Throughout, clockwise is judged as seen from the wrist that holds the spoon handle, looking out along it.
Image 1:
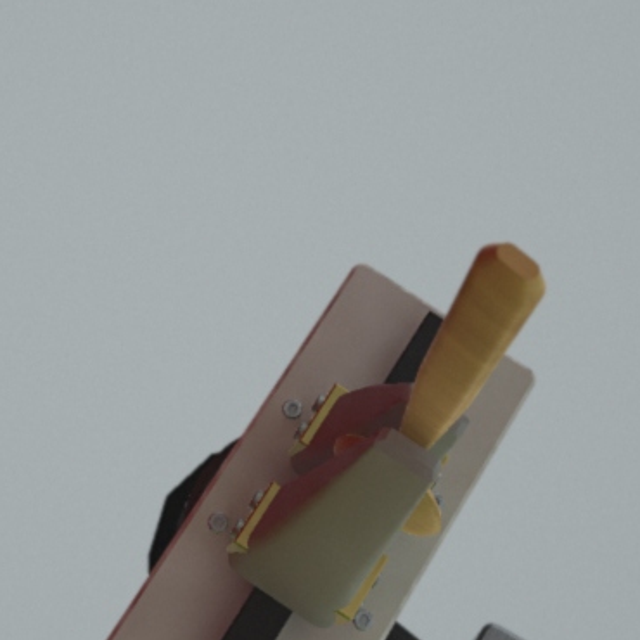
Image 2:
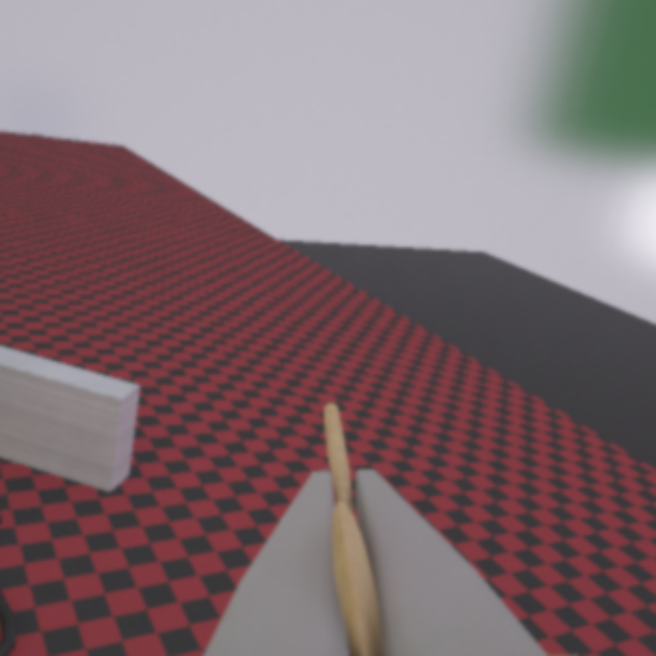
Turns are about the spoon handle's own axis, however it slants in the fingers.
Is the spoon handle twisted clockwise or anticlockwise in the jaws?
anticlockwise
